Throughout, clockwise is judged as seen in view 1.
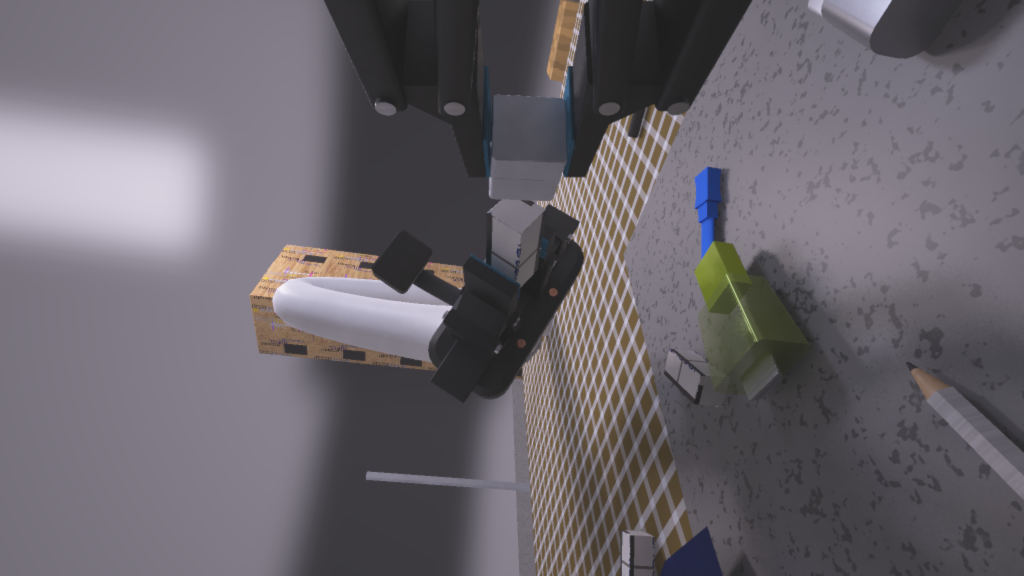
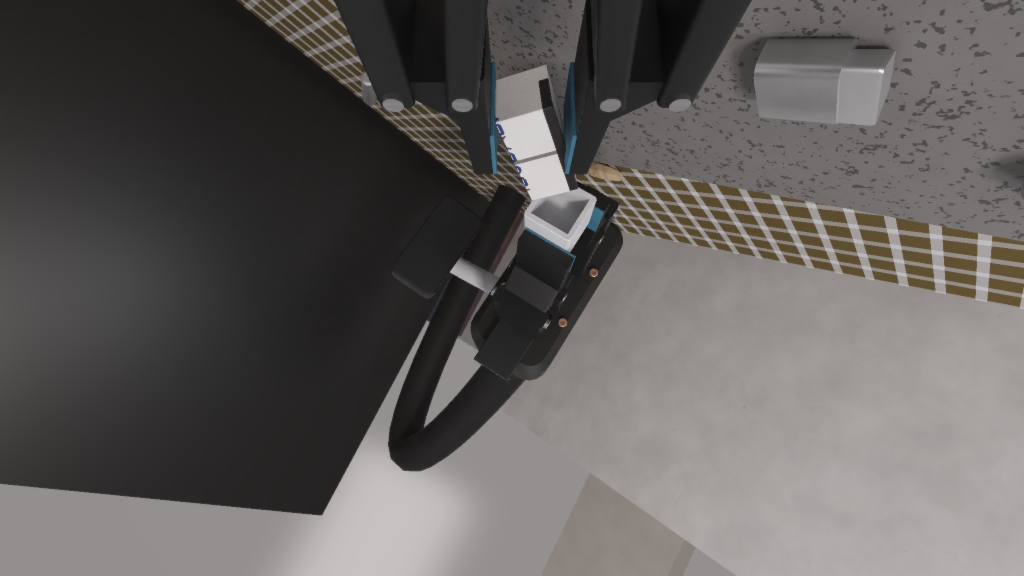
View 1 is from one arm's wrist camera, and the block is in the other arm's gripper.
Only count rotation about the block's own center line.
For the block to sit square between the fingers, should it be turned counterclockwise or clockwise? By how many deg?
5 deg counterclockwise

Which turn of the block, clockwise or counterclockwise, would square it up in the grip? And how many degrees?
5 deg counterclockwise
